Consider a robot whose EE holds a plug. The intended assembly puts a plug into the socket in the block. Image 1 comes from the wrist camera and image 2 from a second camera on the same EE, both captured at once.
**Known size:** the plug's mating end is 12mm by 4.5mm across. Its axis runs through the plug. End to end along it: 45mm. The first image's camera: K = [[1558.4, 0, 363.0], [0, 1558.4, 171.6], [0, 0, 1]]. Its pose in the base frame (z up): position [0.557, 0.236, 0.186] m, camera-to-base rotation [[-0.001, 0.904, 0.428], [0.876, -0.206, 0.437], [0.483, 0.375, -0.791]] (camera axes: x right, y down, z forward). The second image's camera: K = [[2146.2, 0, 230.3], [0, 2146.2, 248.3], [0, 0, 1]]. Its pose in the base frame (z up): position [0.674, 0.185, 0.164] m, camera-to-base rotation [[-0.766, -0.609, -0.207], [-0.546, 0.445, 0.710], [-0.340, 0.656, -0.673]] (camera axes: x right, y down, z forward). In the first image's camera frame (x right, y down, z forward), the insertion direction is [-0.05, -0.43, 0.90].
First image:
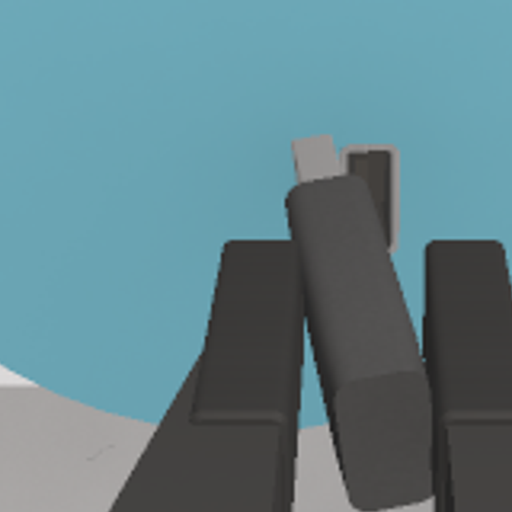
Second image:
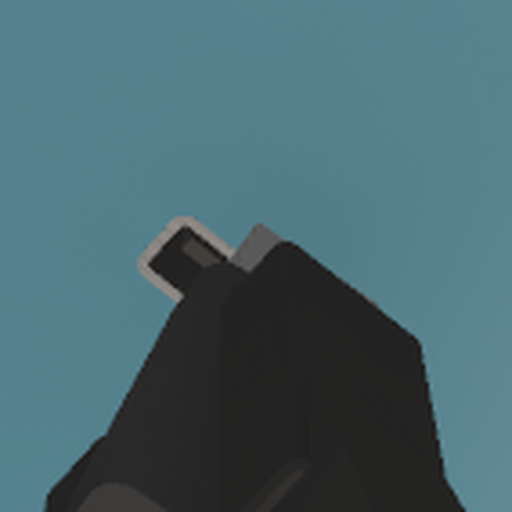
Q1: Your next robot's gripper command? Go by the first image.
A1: Tilt the plug's rear end 6° left and 6° to the near side, pivoting on its tip. Roll it 7° clockwise, as seen from its rear end. Move the plug 5.7 mm right and 4.3 mm to the far side. Then push it straight in.
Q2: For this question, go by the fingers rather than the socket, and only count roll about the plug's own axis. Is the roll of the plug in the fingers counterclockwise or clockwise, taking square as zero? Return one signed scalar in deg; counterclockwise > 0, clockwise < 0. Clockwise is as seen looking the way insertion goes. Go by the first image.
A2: 6
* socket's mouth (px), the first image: [369, 201]
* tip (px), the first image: [317, 181]
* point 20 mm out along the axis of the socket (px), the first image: [380, 287]
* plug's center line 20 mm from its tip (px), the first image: [344, 283]
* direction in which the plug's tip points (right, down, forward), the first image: [-0.16, -0.51, 0.85]
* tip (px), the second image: [304, 281]
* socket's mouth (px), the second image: [223, 290]
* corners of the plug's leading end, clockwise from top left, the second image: [258, 219], [380, 304], [349, 342], [229, 259]
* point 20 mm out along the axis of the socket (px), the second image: [203, 401]
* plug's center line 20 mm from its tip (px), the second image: [254, 398]
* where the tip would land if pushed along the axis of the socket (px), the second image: [305, 268]
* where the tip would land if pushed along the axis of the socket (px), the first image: [316, 171]
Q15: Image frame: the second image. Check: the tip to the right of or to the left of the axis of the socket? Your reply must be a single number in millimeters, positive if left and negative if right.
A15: -6.5
